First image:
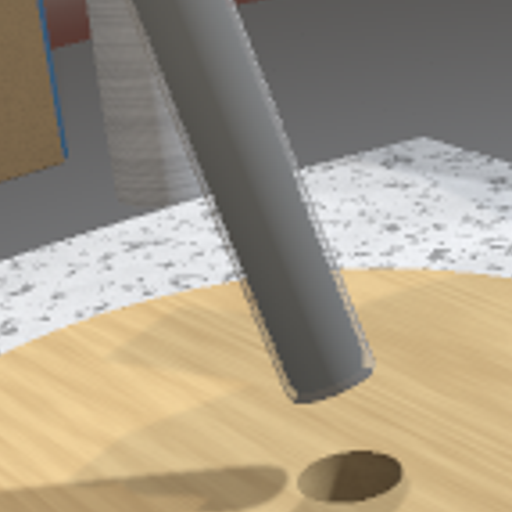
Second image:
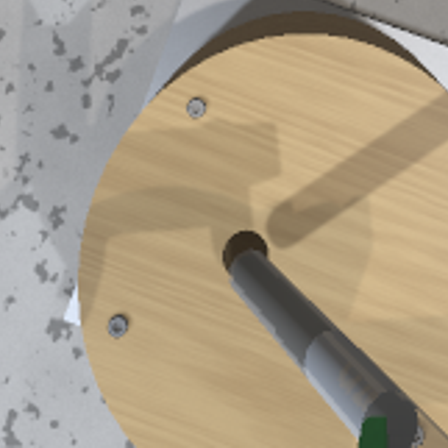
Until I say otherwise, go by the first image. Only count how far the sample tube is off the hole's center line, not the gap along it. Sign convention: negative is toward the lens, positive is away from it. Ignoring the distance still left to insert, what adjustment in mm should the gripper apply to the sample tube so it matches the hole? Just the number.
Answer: -1
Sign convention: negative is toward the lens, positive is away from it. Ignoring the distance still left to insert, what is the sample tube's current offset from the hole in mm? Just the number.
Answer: 1
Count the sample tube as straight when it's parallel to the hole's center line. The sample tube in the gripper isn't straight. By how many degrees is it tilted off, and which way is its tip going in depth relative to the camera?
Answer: 11°, tip toward the camera
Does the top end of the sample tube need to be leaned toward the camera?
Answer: Yes
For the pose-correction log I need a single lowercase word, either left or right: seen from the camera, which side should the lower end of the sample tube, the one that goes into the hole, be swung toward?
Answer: left
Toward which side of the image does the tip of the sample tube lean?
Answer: Right
